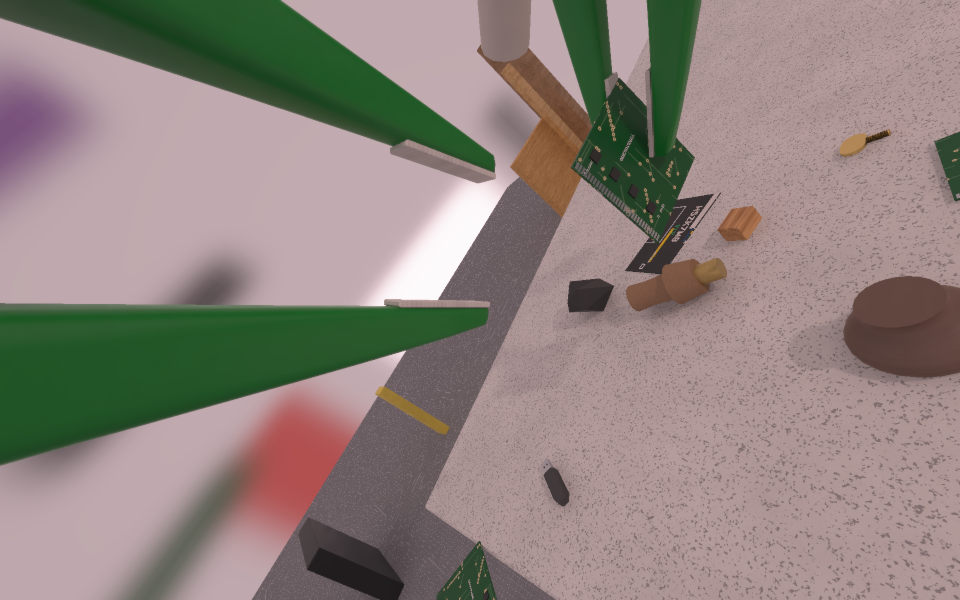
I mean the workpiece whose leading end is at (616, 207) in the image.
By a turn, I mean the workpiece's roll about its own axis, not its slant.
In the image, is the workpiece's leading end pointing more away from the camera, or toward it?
toward
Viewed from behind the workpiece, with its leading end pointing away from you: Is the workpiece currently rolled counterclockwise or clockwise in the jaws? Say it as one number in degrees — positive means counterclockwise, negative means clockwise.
-28
